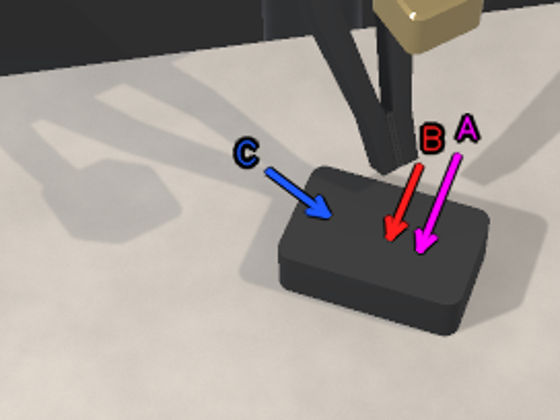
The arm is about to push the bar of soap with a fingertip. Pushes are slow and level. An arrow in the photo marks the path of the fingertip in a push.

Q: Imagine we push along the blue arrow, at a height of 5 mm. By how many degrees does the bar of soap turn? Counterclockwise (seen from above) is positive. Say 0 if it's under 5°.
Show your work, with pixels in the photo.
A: The push goes from (268, 171) to (327, 214).
In the photo, it goes mostly right.
The center of mass is at (383, 249). Projected to the push's height, it's at (383, 258).
The push's line passes through the center of mass.
Pushing right, through the center of mass, slides it with almost no turn.
Answer: 0
